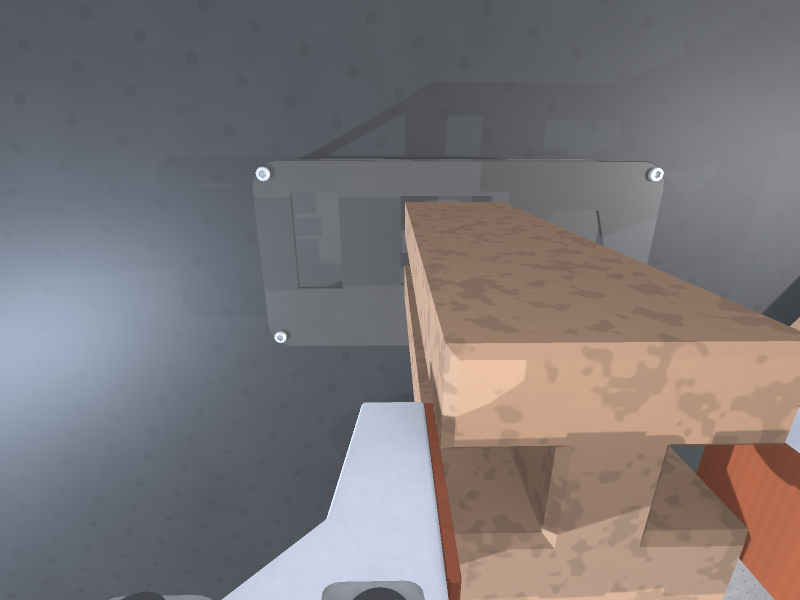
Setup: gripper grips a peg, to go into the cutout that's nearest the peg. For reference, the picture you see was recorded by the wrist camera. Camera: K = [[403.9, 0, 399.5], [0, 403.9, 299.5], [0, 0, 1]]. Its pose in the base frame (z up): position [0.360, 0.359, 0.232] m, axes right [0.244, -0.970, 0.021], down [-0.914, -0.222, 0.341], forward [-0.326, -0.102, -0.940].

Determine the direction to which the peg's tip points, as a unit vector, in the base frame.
[0.00, 0.00, -1.00]
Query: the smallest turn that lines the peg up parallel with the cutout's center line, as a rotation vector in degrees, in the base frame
[0, 0, 0]
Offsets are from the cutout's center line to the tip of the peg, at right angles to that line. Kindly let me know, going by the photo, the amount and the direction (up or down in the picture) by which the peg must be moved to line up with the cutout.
Down, 1.0 mm
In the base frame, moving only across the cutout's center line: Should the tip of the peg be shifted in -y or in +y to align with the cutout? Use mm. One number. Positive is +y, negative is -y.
-0.3
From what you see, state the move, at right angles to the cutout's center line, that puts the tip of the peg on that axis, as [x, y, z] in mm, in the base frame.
[-1.0, -0.3, 0.0]
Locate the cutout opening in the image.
x=445, y=241
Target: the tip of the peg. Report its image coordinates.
x=451, y=249
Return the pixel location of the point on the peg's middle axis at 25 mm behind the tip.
x=461, y=266
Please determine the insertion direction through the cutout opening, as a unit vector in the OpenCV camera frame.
[-0.02, -0.34, 0.94]
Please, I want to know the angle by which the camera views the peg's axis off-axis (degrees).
15
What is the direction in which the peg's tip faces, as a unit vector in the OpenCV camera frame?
[-0.02, -0.34, 0.94]
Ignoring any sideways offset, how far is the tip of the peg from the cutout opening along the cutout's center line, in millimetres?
Hard to tell from nearly end-on: probably 11 to 31 mm. A look from the side would settle it.
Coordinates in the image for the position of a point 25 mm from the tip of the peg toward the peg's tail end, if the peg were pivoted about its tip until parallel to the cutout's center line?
x=461, y=266
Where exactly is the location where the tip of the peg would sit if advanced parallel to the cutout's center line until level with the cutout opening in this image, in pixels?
x=445, y=239
